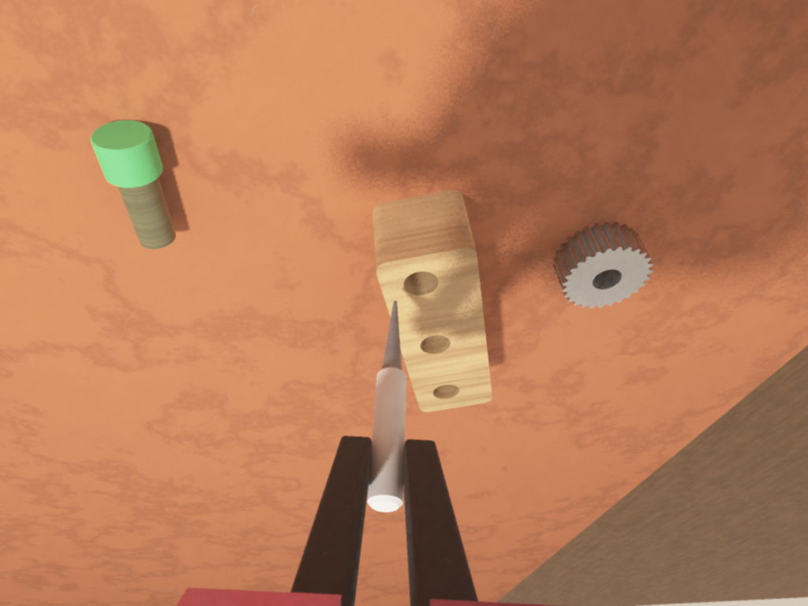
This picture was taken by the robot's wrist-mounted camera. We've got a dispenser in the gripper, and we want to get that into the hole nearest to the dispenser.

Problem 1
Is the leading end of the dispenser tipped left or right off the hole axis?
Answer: Right
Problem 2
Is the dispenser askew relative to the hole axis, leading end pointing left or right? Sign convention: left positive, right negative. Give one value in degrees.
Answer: -6
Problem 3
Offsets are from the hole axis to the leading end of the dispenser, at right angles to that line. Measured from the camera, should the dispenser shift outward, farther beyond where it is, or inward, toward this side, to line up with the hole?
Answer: Outward
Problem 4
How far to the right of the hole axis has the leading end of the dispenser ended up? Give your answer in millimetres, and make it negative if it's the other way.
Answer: -9.2
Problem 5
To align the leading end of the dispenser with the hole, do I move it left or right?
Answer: Right
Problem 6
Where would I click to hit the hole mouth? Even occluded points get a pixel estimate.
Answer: (420, 283)
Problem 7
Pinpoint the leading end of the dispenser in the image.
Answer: (395, 301)
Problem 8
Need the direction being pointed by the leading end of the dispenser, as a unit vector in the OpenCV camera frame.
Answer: [0.03, -0.73, 0.68]
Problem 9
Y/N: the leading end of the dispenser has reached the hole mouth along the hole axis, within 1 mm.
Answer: No
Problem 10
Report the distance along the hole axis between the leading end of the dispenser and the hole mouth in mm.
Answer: 8.5 mm
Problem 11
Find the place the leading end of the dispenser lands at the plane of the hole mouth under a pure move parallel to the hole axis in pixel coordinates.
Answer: (393, 282)
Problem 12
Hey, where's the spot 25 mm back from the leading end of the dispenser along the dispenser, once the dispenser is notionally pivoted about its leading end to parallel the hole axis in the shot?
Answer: (400, 365)
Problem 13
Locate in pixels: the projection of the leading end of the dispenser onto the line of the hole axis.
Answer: (423, 302)
